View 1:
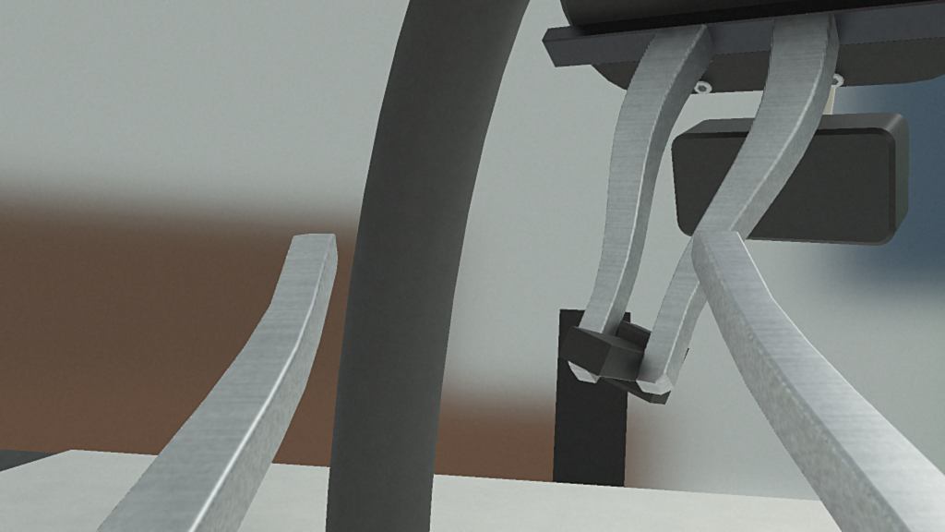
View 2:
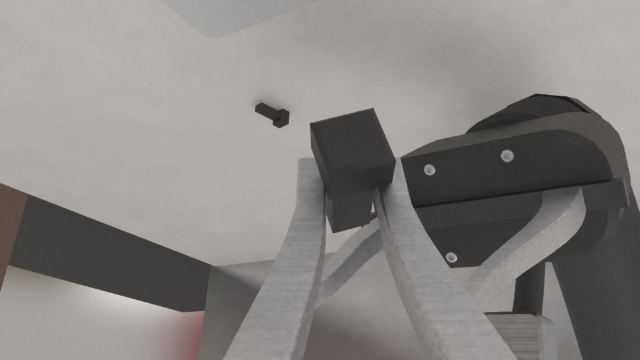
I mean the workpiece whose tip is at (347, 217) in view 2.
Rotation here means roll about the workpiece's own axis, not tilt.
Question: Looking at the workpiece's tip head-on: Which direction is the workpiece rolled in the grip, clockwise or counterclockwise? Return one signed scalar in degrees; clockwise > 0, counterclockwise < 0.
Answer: 16
